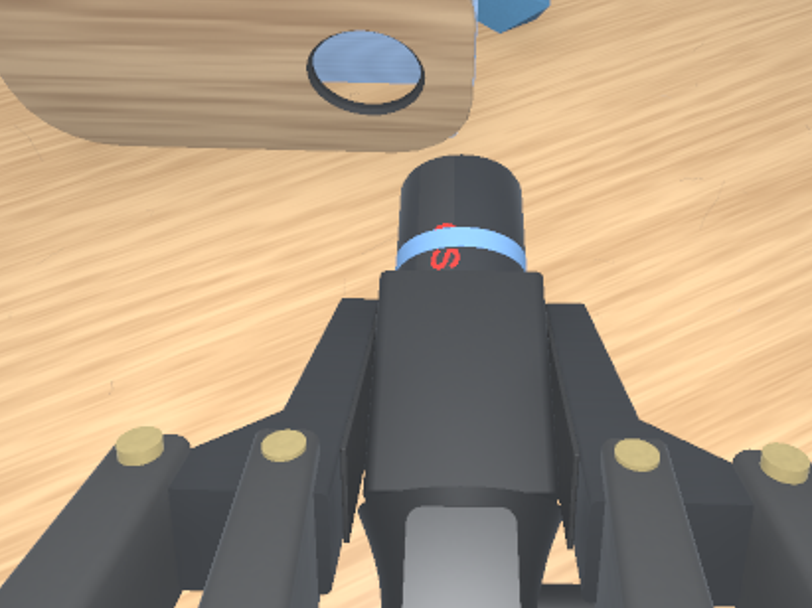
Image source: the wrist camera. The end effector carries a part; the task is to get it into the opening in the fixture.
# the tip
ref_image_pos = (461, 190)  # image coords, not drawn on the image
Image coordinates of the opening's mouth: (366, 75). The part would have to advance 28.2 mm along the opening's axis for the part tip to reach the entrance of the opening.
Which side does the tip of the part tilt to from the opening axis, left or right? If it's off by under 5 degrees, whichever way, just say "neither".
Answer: neither
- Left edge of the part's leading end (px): (404, 187)
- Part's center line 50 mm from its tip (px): (460, 479)
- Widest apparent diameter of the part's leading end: 114 px
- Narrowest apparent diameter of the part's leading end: 68 px
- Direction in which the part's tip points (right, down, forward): [0.01, -0.79, 0.61]
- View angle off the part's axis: 53 degrees
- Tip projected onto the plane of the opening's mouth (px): (463, 79)
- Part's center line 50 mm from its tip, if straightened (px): (454, 479)
